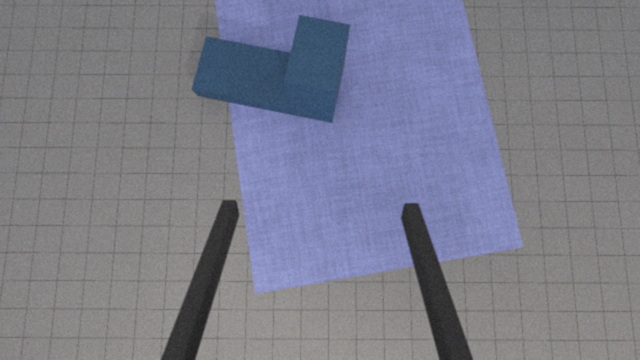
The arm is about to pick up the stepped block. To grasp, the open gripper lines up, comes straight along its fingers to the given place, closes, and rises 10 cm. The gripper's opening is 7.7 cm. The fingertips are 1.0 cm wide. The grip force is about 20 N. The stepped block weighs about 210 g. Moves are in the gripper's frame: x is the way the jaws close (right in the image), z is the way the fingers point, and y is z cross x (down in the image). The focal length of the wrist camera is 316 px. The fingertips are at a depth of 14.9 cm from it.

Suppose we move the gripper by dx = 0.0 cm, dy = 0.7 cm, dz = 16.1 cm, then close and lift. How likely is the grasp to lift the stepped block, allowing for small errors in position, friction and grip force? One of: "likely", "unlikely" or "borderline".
likely

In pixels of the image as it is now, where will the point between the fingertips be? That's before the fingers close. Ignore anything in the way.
(322, 91)

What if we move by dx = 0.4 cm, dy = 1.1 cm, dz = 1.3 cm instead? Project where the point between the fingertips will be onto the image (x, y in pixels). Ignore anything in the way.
(327, 207)

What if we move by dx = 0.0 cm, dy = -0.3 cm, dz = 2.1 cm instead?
(320, 176)

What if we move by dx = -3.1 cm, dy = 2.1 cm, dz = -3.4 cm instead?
(245, 297)

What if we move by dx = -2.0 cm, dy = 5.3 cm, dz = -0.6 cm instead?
(282, 284)
